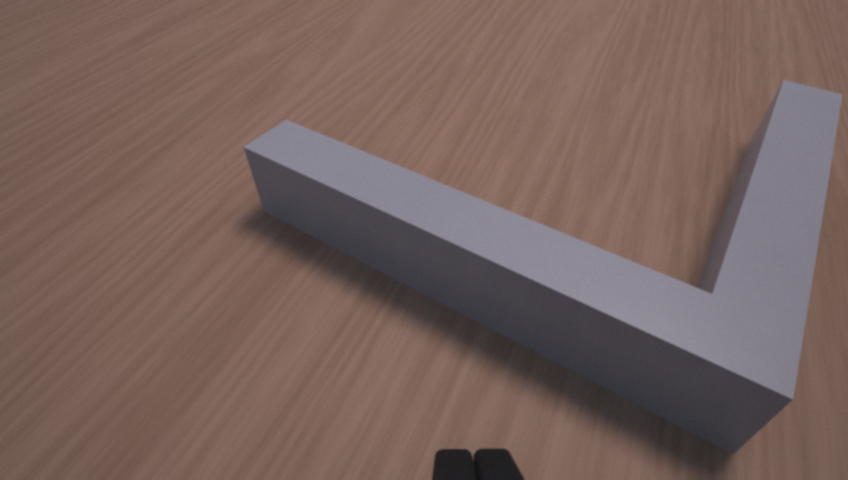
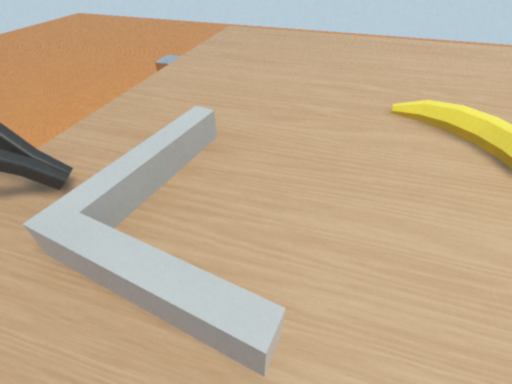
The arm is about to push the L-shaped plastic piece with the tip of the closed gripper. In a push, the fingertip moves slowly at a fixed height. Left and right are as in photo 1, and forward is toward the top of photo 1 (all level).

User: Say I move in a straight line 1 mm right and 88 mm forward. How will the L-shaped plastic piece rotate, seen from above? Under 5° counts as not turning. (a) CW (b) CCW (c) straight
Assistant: a

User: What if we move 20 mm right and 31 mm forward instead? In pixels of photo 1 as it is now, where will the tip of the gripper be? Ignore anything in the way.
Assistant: (542, 349)

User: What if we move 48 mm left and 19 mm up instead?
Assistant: (221, 439)

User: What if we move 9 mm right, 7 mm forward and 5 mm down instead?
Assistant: (508, 452)

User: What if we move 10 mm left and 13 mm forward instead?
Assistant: (426, 415)

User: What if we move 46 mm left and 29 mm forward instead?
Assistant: (281, 356)
